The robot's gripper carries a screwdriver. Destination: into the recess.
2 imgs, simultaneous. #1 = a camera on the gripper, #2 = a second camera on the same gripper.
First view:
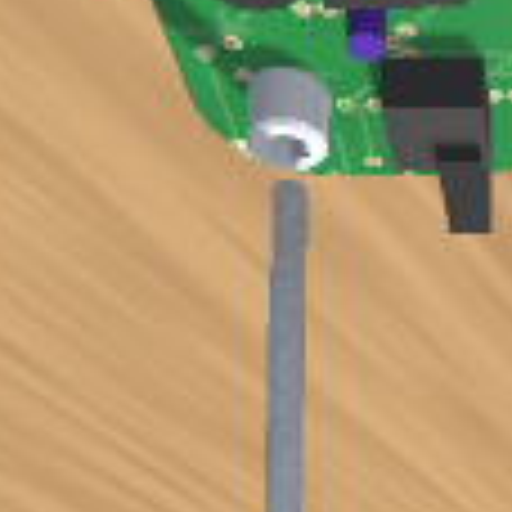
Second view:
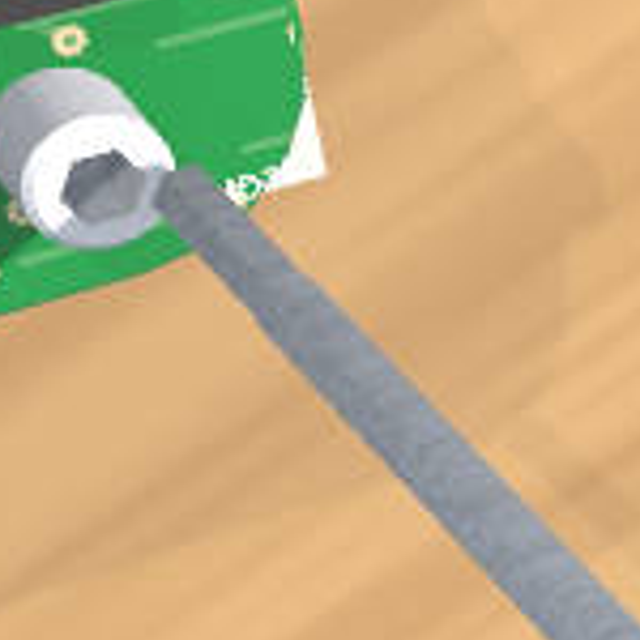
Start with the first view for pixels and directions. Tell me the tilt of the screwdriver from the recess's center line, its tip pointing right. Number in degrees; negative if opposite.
-0.7
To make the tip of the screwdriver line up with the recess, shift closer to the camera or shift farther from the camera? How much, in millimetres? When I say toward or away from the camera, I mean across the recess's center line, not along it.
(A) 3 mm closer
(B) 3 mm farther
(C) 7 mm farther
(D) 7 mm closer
A
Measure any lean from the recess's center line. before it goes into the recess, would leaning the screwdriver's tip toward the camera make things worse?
yes
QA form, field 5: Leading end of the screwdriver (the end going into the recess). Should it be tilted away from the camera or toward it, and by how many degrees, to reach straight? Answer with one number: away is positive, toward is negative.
2.1°
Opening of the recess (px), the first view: (287, 148)
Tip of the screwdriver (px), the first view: (290, 187)
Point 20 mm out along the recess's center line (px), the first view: (279, 385)
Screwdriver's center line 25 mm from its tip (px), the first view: (283, 483)
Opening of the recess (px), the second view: (103, 187)
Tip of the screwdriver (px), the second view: (183, 192)
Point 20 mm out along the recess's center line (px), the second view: (300, 429)
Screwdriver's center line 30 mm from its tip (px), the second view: (520, 553)
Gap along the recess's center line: 2 mm
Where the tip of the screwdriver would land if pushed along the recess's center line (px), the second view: (169, 175)
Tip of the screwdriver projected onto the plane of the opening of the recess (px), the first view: (290, 170)
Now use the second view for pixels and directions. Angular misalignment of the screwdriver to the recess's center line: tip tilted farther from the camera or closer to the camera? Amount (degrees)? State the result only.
Closer, 0.6°
